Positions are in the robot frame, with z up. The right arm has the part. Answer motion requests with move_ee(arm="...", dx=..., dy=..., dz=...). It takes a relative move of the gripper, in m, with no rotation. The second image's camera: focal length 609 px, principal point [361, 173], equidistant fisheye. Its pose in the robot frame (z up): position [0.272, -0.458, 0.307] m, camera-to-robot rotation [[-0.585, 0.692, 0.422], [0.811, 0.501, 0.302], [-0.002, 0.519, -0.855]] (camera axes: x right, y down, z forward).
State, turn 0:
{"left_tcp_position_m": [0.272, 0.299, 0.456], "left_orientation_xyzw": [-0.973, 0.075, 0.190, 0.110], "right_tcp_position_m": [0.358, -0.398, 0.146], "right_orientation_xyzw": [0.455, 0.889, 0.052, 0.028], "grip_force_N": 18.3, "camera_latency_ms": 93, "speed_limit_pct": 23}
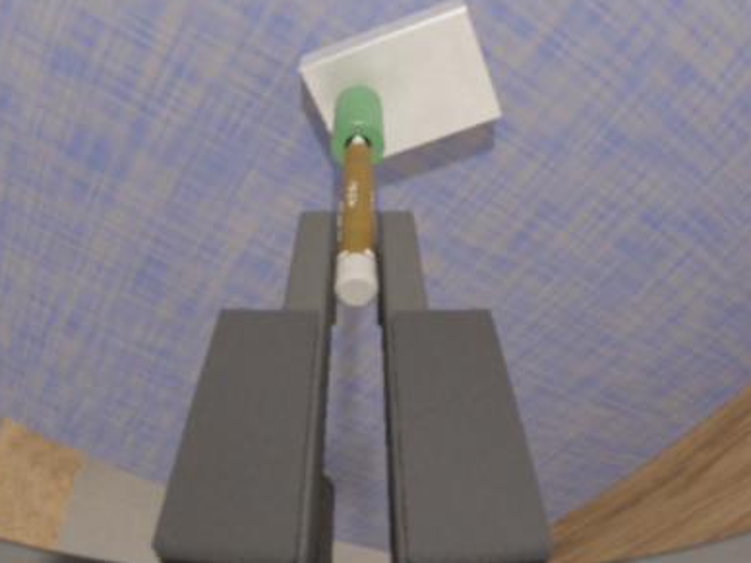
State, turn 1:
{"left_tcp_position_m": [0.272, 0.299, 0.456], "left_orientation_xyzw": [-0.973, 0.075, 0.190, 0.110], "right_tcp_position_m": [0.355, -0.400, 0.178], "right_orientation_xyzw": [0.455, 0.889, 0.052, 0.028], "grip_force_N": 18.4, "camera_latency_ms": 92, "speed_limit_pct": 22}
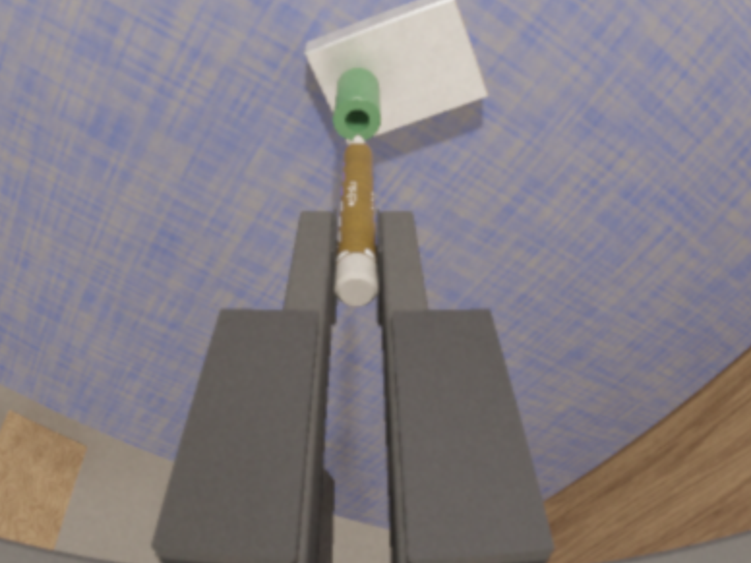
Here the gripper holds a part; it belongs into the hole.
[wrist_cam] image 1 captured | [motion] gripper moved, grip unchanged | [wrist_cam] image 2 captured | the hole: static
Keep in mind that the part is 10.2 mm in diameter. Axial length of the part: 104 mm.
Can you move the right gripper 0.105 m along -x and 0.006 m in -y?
move_ee(arm="right", dx=-0.105, dy=-0.006, dz=0.000)
